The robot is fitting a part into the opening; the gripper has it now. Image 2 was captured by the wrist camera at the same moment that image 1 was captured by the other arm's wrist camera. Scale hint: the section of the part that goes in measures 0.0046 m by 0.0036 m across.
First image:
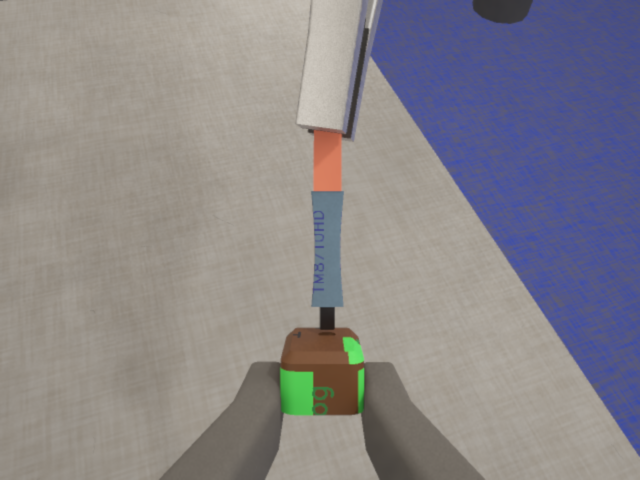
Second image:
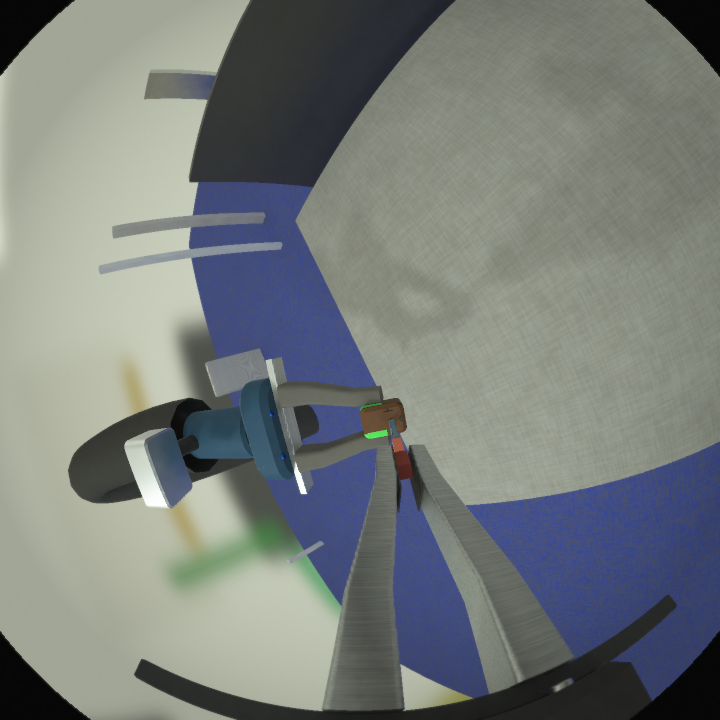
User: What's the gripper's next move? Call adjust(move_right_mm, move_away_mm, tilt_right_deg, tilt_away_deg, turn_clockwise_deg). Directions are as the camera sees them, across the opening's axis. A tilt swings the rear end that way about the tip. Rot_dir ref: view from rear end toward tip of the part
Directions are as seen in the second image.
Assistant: adjust(-0.3, -0.1, 0, 0, 0)
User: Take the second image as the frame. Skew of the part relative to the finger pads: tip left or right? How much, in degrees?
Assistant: 2 degrees right
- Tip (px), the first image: (327, 328)
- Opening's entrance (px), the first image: (326, 334)
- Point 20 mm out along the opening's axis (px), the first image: (327, 266)
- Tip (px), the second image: (391, 423)
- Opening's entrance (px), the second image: (391, 422)
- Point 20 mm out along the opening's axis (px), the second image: (393, 431)
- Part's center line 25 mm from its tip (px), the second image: (394, 435)
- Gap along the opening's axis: 1.5 mm
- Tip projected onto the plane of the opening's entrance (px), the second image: (391, 422)
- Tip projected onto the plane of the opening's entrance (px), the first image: (327, 333)
